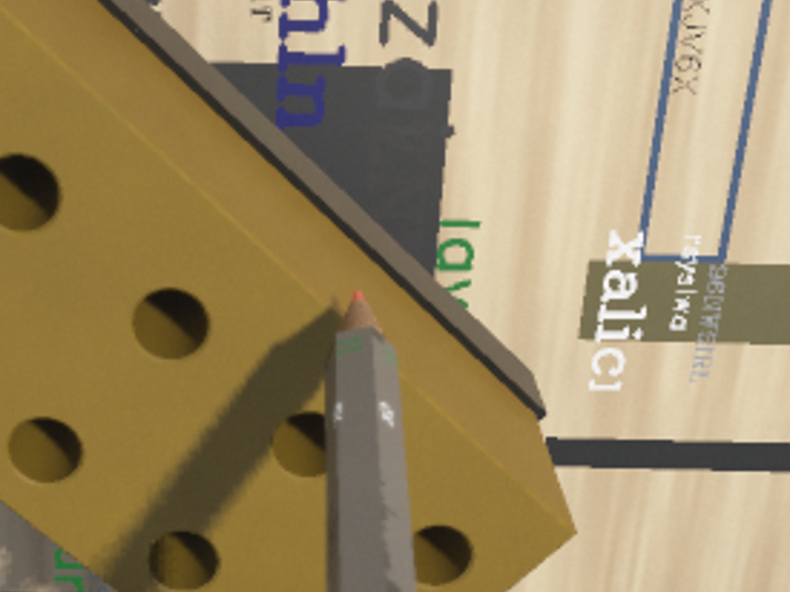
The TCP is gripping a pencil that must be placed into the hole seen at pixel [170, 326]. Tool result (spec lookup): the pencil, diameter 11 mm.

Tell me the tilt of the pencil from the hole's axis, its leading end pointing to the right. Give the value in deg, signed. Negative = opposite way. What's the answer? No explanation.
2

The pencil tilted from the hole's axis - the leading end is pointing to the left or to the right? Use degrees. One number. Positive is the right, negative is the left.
2

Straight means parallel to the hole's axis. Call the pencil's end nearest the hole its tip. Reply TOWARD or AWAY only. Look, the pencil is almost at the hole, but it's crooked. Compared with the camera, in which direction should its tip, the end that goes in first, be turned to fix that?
AWAY

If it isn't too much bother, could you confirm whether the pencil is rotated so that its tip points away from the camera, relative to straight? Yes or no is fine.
No

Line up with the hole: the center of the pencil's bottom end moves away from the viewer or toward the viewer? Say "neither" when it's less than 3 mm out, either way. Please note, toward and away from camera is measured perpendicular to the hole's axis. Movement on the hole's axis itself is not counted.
Away

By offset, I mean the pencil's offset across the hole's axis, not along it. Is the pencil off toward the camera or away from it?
toward

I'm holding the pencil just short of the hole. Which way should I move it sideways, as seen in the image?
Left.

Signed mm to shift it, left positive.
30.3 mm

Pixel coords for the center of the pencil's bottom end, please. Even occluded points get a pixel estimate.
x=357, y=293

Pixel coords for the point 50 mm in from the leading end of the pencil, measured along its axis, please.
x=365, y=463

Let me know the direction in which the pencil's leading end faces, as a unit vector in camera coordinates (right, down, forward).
[0.02, -0.58, 0.81]

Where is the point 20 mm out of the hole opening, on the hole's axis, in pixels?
x=164, y=376

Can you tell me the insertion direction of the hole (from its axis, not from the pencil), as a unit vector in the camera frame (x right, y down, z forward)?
[-0.01, -0.49, 0.87]

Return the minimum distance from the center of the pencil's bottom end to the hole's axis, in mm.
30.9 mm
